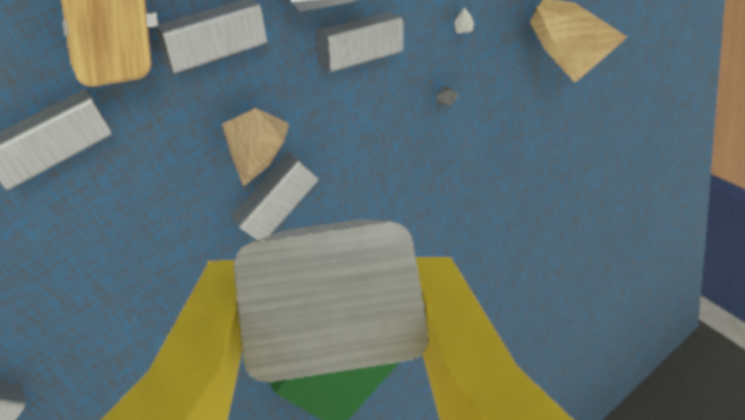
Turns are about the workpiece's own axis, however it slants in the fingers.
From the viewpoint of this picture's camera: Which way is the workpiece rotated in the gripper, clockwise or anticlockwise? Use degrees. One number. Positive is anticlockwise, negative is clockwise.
7
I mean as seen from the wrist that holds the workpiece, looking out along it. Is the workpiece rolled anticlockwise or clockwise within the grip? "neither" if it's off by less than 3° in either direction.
Anticlockwise
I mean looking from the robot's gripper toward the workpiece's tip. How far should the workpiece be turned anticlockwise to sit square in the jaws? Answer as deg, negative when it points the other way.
-7
